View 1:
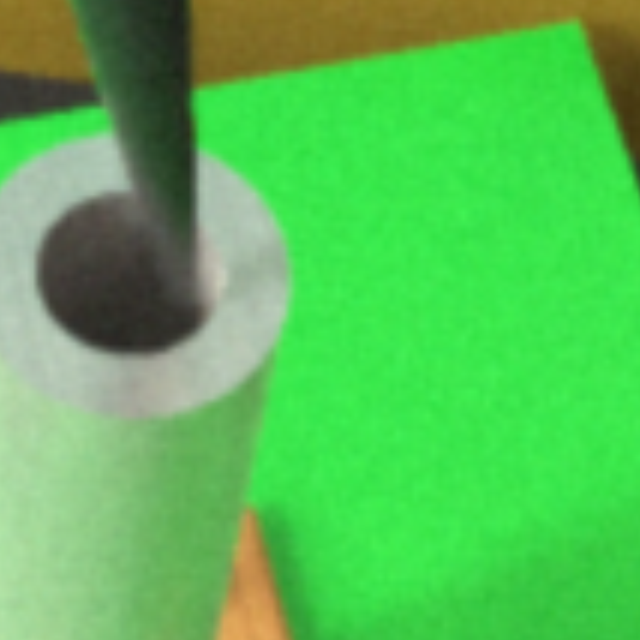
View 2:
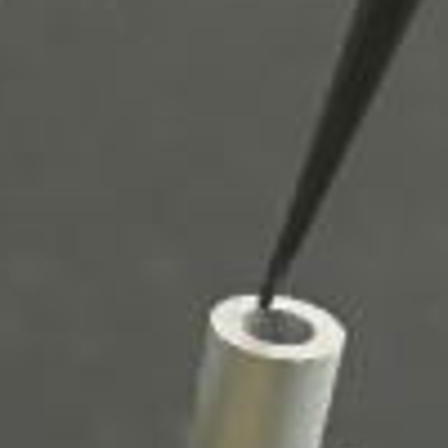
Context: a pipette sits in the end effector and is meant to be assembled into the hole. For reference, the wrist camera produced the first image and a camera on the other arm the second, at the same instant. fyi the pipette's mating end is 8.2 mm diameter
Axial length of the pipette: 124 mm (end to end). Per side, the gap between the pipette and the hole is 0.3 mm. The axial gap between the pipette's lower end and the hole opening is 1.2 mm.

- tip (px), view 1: (182, 292)
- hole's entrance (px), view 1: (128, 273)
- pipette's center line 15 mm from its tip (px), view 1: (154, 126)
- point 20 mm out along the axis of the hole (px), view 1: (159, 44)
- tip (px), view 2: (263, 306)
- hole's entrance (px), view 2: (277, 326)
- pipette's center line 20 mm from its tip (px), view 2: (326, 150)
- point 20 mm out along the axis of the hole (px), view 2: (313, 162)
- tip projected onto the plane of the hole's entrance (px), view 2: (261, 315)
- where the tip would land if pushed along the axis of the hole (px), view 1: (180, 304)
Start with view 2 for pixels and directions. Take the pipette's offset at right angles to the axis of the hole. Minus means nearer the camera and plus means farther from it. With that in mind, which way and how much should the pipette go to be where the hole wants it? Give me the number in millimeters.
-2.0 mm
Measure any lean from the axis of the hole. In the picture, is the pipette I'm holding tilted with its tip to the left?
Yes
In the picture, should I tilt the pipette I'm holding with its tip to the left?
No
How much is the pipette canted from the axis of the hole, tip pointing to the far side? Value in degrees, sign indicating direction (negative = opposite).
2
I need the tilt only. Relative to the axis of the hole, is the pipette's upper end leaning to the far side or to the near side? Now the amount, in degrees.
2 degrees to the near side
